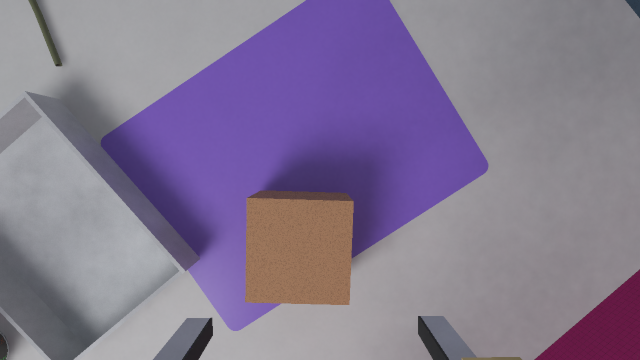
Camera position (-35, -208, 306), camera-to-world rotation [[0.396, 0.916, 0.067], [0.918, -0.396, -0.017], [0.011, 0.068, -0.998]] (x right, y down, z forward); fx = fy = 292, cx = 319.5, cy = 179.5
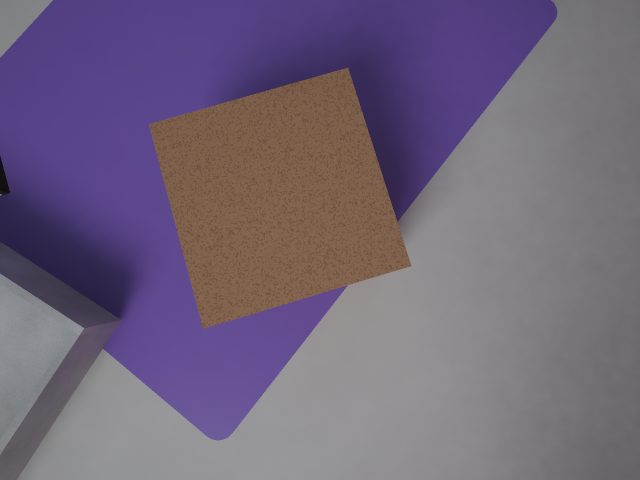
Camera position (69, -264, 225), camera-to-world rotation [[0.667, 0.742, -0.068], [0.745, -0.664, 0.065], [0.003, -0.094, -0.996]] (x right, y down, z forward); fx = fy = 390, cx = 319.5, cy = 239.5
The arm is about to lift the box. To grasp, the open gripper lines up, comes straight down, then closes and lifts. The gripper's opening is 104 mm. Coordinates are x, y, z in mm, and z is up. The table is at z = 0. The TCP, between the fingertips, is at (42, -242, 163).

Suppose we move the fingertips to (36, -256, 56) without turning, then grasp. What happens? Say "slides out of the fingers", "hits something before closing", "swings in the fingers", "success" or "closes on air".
success
